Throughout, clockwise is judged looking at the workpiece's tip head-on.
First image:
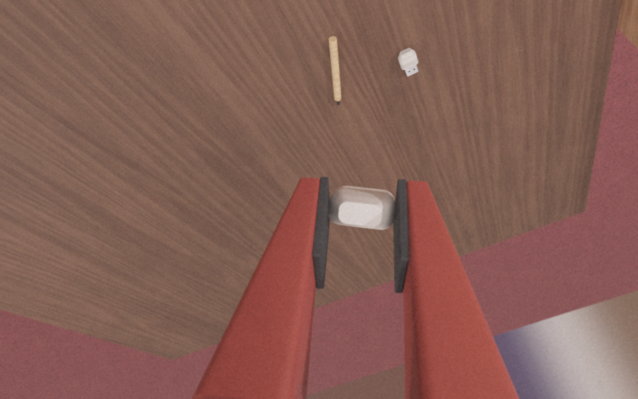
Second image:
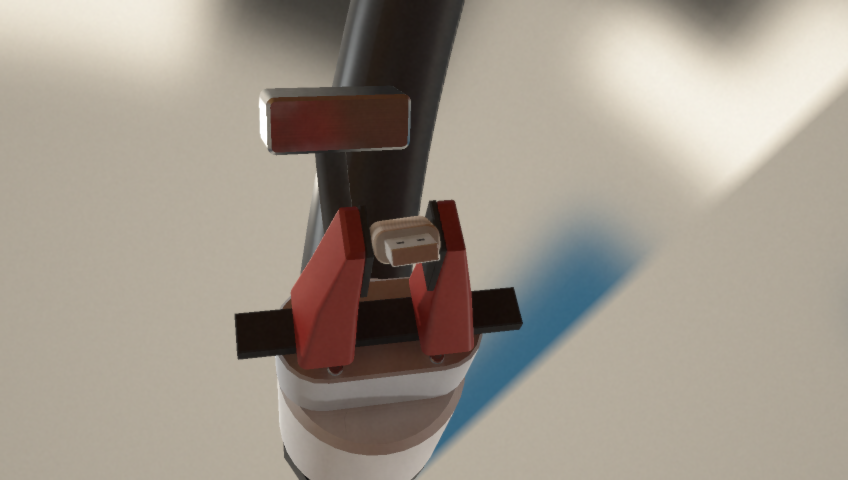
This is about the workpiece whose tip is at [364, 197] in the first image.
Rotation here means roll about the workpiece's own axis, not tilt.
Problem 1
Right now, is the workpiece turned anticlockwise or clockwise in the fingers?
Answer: Anticlockwise
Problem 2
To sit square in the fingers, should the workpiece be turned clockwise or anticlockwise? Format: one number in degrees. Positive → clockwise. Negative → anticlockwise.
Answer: 4.2
